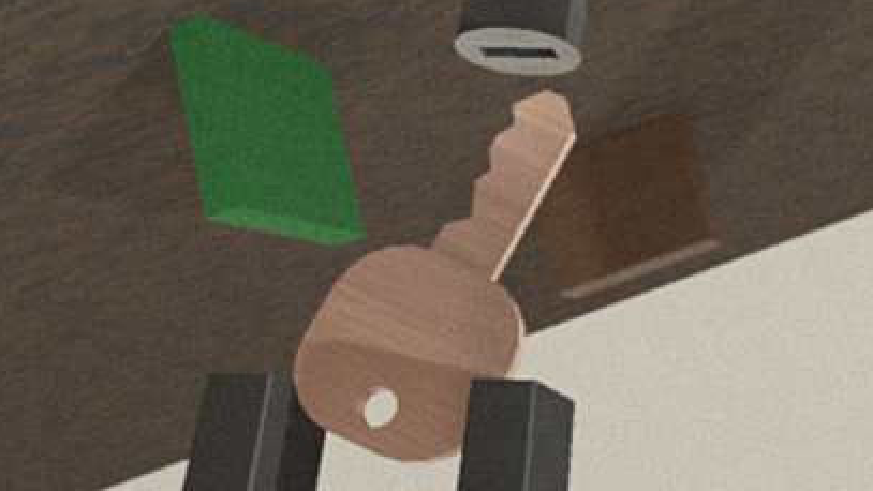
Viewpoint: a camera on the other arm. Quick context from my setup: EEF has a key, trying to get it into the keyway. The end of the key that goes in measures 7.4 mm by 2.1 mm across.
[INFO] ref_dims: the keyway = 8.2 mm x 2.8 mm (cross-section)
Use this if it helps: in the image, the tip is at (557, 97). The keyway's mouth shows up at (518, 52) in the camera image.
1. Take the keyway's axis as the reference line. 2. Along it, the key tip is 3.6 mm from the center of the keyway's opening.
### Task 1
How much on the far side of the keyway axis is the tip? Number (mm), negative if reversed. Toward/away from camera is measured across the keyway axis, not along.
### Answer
2.8
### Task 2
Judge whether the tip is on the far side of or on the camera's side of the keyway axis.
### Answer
far side
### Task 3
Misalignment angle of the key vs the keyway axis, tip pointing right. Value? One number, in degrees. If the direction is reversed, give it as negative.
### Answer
21
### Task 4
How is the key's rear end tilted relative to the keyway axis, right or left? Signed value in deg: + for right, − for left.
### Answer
-21
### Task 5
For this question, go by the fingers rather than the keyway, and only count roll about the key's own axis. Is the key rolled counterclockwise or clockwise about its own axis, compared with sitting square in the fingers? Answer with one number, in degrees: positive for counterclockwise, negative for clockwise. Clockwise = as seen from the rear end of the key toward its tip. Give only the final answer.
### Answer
-8
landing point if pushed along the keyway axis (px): (561, 66)
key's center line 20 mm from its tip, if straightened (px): (534, 274)
